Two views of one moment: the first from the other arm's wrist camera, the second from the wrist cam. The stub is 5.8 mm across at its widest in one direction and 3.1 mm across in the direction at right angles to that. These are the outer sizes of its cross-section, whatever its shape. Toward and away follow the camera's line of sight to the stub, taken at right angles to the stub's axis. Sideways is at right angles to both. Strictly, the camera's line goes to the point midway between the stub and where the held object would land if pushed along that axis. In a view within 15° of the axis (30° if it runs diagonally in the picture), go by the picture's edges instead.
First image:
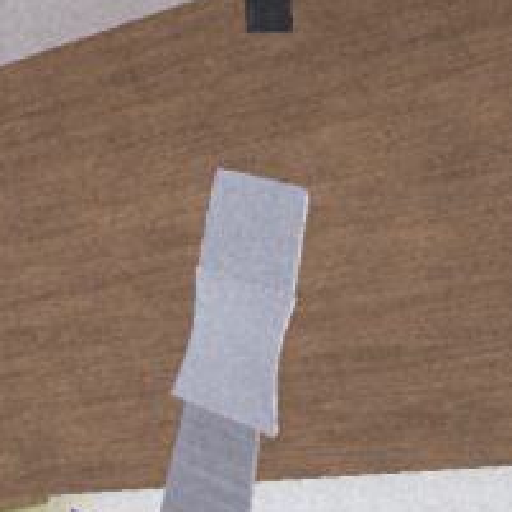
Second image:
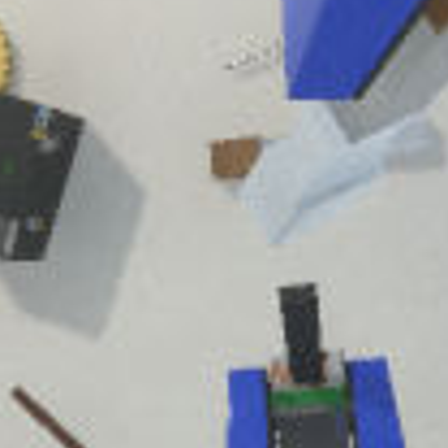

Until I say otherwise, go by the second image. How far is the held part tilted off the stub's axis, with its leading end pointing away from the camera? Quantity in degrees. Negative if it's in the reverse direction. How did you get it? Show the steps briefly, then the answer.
Leading end at (293, 200)
30 mm back along its center line: (363, 107)
If it were straight, that would be at (279, 62)
The difference has a component of 47.0 px nearer to the camera
At about 7.11 px/mm, that's 47.0 / 7.11 = 6.6 mm
Its rear end leans asin(6.6 / 30) = 13° that way, so its leading end points further from the camera
So: 13

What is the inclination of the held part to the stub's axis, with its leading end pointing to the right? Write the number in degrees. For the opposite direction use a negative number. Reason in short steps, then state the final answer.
Leading end at (293, 200)
30 mm back along its center line: (363, 107)
If it were straight, that would be at (279, 62)
The difference has a component of 79.3 px to the right
At about 9.26 px/mm, that's 79.3 / 9.26 = 8.6 mm
Its rear end leans asin(8.6 / 30) = 17° that way, so its leading end points to the left
So: -17

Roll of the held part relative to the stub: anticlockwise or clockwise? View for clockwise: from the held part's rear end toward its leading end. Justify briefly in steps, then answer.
Across its leading end, its midline runs from (275, 171) to (310, 230)
Matched to the stub, that would run from (291, 168) to (295, 234)
So it's rolled about 27° anticlockwise
So: anticlockwise

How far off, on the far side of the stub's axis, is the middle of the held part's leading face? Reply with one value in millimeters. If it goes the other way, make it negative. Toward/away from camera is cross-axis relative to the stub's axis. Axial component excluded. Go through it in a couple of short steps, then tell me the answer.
The second image: leading end at (293, 200), stub at (298, 293)
The first image: leading end at (262, 183), stub at (268, 32)
Let g be the gap along the axis, d the offset away from the second image's camera, and s the offset to the right in the second image
s ≈ 0.7 mm
In the second image it looks 12.9 mm out along the axis: 0.46 g + 0.89 d = 12.9
In the first image it looks 23.0 mm out along the axis: 1.0 g + 0.06 d - 0.03 s = 23.0
Solving: g = 22.9 mm, d = 2.7 mm
So: 2.7

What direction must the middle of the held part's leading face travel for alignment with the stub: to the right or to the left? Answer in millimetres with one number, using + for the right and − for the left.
-0.7
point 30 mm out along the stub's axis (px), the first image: (276, 236)
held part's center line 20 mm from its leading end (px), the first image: (239, 321)
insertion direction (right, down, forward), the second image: [0.31, 0.42, 0.85]
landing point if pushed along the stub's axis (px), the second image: (301, 278)
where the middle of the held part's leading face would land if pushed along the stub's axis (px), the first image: (257, 33)

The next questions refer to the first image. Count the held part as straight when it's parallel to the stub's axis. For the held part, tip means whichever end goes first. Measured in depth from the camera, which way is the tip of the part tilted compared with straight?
Away from the camera
